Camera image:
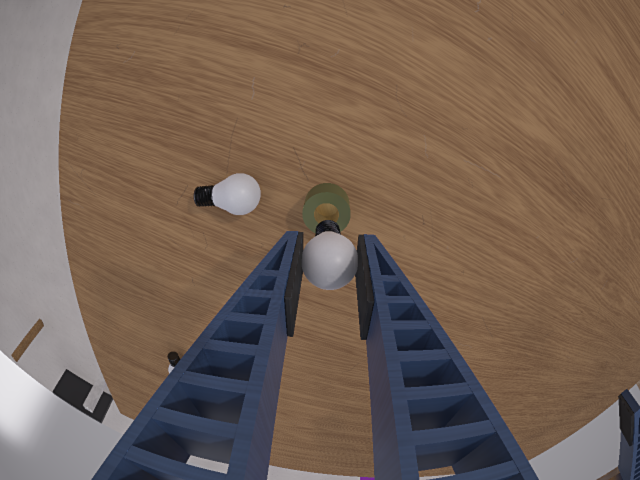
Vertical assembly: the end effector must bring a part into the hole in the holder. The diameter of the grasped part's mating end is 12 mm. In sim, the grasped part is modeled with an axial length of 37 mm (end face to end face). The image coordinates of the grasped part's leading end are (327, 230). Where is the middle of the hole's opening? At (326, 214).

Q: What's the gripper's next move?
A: Swing the part's back end 3 degrees to the left, pivoting on its leading end. Shift the part 1.0 mm to the left. Then push it straight in.
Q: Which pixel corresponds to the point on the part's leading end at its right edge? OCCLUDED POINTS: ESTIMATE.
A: (339, 230)
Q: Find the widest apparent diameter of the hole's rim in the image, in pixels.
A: 25
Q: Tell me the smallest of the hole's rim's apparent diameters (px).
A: 23
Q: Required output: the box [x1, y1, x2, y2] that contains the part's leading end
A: [315, 219, 339, 240]
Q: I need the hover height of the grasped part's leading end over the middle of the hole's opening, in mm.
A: 17.2
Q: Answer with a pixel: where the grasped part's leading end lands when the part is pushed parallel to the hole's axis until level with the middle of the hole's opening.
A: (328, 214)
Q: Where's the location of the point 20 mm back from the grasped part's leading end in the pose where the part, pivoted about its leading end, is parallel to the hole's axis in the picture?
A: (326, 253)
